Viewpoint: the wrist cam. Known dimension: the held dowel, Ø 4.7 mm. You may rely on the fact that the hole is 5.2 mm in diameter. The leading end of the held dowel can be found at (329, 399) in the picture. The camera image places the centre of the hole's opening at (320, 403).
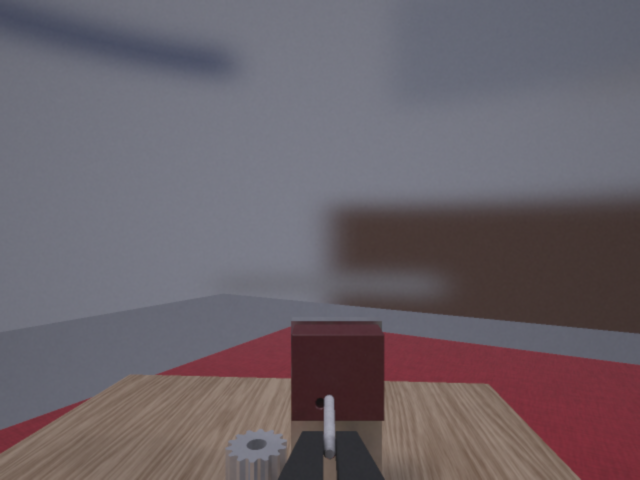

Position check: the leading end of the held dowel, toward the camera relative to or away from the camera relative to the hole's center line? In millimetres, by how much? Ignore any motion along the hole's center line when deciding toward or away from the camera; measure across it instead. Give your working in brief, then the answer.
Tip at (329, 399), hole at (320, 403)
Gap along the axis ≈ 6.0 mm
Pushed straight in, it lands at (328, 394)
Its miss has a component of 9.2 px toward the camera
Scale that way ≈ 1.96 px/mm
Offset = 9.2 / 1.96 = 4.7 mm
So: toward, 4.7 mm
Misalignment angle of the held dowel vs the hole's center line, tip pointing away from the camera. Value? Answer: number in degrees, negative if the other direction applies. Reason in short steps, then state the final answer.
If it were straight, the held dowel would be seen about 23° from end-on
It's seen about 26° from end-on
Its tail end leans 26 - 23 = 3° away from the camera, so its tip points toward the camera
So: -3
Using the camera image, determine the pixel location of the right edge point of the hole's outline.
(325, 403)
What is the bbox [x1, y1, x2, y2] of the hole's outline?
[315, 398, 325, 408]
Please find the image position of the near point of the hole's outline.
(320, 398)
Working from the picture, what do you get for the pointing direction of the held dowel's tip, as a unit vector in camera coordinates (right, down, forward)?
[0.01, -0.04, 1.00]
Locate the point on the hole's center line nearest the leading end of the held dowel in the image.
(320, 408)
